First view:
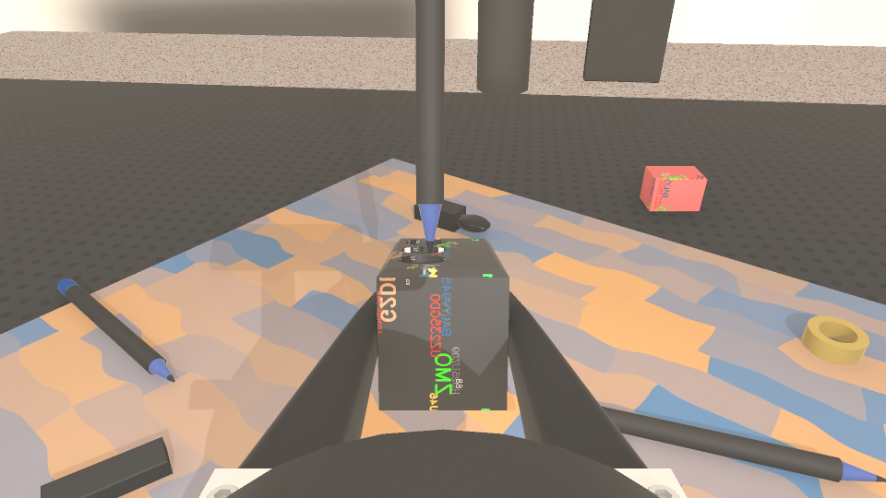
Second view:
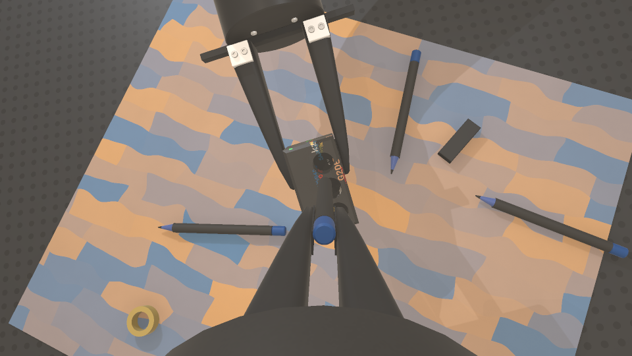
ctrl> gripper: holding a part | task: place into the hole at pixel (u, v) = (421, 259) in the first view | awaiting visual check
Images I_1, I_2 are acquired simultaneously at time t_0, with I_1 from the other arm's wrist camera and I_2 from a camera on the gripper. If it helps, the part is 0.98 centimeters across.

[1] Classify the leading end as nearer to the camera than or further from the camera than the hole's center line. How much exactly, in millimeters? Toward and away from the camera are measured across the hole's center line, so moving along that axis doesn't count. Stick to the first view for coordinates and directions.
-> further, 11.9 mm
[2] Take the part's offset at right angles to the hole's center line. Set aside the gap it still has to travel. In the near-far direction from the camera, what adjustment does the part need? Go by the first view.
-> Move it nearer the camera.
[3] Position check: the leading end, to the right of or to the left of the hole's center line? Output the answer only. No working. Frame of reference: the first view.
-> right
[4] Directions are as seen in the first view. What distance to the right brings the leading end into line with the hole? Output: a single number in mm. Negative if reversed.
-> -2.9
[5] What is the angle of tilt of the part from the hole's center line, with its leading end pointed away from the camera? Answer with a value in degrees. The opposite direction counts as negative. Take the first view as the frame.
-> -1
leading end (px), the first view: (429, 253)
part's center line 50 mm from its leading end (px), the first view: (430, 109)
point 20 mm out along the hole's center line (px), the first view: (421, 199)
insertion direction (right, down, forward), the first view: [0.00, 0.99, 0.16]
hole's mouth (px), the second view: (323, 163)
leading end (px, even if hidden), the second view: (324, 179)
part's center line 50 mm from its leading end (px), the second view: (324, 193)
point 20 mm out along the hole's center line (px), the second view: (323, 166)
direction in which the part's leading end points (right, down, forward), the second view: [0.02, -0.17, 0.99]
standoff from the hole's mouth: 0.2 mm
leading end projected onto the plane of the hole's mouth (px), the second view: (324, 179)
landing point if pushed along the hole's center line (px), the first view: (429, 253)
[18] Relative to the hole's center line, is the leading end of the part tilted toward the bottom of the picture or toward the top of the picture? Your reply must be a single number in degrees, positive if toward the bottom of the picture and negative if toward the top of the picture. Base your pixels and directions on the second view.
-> -1
